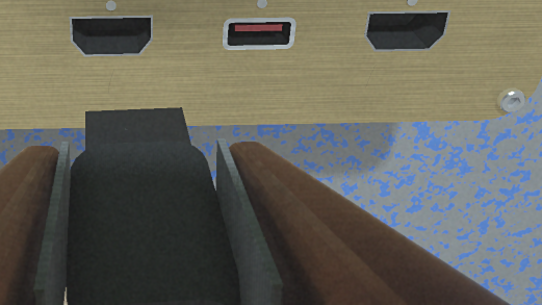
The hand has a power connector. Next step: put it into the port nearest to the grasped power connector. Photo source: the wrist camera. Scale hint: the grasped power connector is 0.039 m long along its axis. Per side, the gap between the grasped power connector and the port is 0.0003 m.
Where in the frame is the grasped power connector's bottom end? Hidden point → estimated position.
(133, 128)
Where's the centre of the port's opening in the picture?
(111, 36)
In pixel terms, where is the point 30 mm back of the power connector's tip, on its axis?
(151, 274)
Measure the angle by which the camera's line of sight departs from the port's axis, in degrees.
27 deg
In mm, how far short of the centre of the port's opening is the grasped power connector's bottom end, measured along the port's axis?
31.1 mm
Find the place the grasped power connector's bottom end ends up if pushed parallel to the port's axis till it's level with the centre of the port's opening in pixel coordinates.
(129, 40)
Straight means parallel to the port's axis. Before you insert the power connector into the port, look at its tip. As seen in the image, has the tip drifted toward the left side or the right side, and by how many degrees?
The left side, 2 degrees
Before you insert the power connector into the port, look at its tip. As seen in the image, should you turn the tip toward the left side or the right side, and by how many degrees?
The right side, 2 degrees
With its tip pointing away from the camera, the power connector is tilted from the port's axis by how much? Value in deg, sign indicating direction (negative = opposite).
0
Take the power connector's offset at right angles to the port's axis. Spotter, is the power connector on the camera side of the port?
No
